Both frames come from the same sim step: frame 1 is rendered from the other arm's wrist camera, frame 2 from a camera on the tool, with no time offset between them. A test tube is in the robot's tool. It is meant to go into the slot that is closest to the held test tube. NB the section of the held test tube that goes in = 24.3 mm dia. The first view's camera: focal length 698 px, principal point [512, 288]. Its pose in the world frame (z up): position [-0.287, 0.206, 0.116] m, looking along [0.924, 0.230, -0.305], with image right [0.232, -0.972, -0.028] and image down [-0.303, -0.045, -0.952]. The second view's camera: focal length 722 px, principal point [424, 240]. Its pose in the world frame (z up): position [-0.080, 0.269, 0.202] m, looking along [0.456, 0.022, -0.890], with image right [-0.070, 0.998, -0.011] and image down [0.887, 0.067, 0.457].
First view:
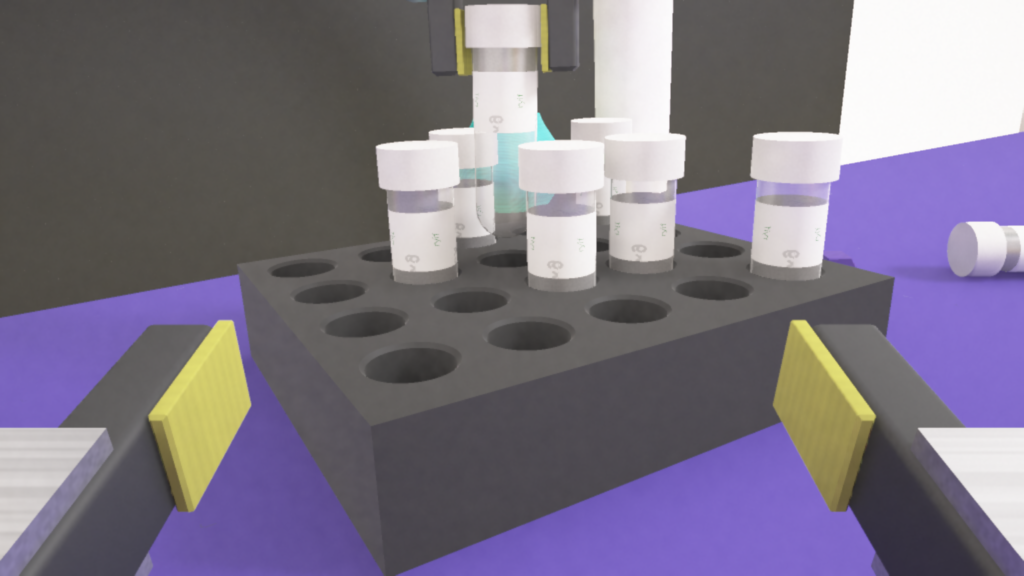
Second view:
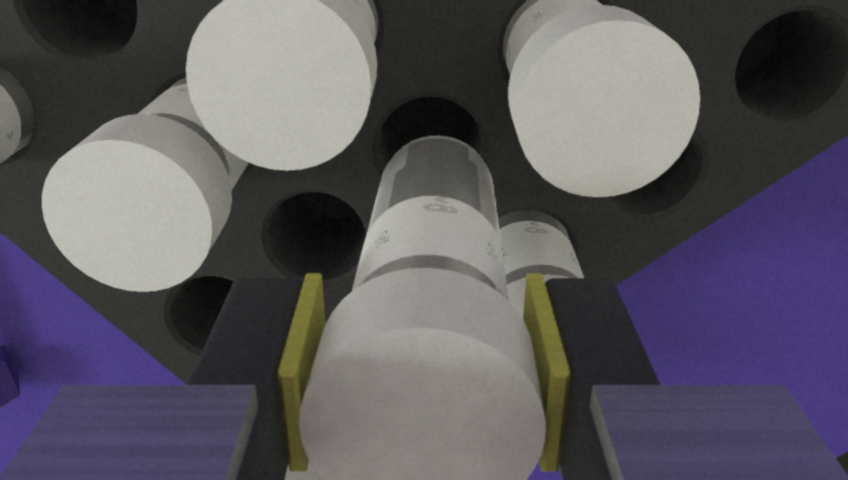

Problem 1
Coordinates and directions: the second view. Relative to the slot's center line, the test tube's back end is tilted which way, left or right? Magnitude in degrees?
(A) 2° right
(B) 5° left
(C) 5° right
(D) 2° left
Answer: D
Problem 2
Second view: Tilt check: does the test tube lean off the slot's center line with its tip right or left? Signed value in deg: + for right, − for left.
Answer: 2
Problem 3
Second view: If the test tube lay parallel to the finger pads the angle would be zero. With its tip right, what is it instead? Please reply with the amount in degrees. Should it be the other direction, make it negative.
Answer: 2
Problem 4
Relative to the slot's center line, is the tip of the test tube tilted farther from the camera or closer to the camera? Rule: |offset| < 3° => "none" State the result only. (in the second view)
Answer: none
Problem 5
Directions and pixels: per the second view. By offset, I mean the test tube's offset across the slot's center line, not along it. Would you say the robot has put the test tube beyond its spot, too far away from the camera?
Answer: Yes
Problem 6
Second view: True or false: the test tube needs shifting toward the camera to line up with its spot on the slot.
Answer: True
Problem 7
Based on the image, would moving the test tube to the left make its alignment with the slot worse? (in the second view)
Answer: No
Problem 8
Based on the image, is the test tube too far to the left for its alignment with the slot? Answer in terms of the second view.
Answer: No
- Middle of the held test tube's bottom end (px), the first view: [506, 236]
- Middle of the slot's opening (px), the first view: [510, 258]
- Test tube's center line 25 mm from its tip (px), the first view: [505, 175]
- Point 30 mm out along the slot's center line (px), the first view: [507, 184]
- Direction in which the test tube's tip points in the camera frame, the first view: [0.00, 0.94, 0.33]
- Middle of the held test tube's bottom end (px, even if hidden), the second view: [437, 173]
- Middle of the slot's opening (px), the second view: [430, 149]
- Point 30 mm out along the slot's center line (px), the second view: [429, 202]
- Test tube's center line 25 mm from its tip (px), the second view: [435, 218]
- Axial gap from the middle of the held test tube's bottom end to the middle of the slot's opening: 8.4 mm
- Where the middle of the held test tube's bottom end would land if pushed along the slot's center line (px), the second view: [437, 160]
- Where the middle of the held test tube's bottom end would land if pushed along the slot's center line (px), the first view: [506, 256]
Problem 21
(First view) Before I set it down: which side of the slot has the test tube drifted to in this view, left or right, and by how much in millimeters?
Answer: Left, 1.3 millimeters
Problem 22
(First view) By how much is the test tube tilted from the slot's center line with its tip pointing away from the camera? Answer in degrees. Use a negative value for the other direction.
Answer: 2
